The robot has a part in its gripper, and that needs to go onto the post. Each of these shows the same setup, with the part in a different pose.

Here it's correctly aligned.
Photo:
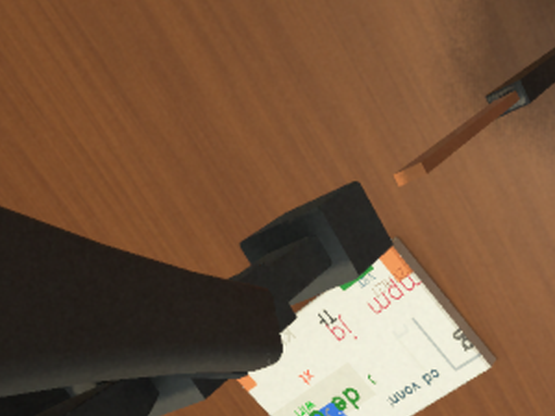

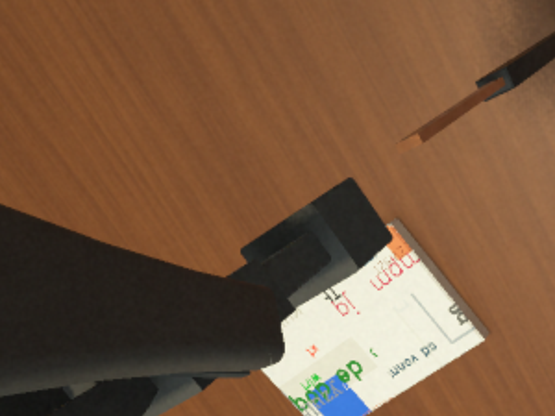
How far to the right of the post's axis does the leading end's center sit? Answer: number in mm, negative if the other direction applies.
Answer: 11.8

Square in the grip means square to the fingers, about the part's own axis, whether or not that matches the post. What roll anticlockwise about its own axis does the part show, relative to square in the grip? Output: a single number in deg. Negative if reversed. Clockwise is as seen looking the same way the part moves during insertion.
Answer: 6.8
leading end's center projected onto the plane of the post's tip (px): (461, 135)
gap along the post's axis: 56.9 mm

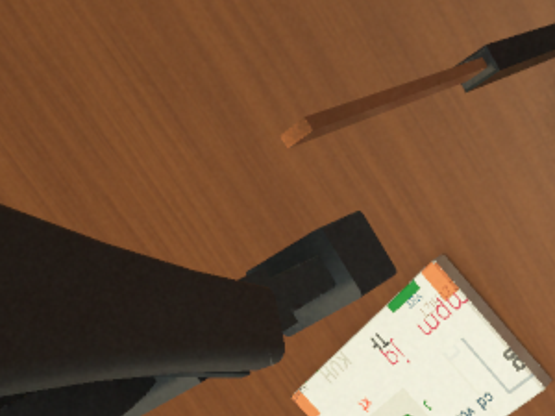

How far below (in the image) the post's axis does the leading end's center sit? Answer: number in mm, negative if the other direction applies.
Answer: 20.1

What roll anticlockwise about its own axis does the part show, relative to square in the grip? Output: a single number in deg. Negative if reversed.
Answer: 6.2
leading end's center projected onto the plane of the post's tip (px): (370, 246)
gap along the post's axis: 7.5 mm
